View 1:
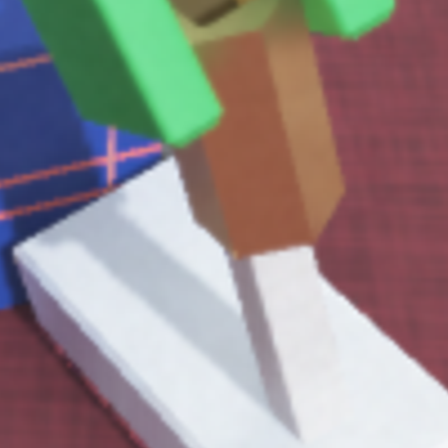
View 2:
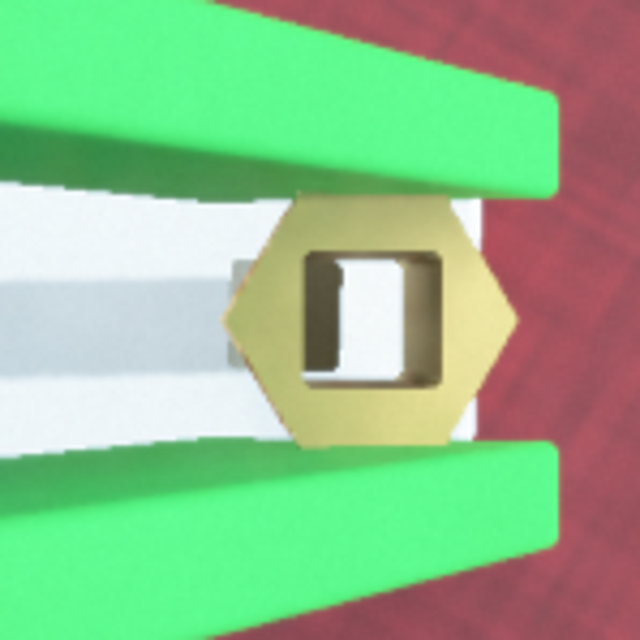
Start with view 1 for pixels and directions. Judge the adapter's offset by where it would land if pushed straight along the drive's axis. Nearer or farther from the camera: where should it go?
farther

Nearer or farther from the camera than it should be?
nearer

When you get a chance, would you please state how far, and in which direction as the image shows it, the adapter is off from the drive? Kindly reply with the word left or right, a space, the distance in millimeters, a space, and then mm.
right 1 mm

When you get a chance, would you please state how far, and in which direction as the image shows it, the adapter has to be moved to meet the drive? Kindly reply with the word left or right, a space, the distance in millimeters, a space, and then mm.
left 1 mm

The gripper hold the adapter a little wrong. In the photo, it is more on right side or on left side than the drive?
Right side

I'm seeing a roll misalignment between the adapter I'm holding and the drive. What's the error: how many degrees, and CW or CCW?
2° CCW

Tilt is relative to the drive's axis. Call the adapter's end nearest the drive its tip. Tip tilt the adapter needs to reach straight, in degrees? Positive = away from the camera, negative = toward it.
-3°

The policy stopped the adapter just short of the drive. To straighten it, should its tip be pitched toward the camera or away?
Its tip should be pitched toward the camera.

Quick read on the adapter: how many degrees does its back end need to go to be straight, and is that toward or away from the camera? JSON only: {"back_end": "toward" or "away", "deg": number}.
{"back_end": "away", "deg": 3}
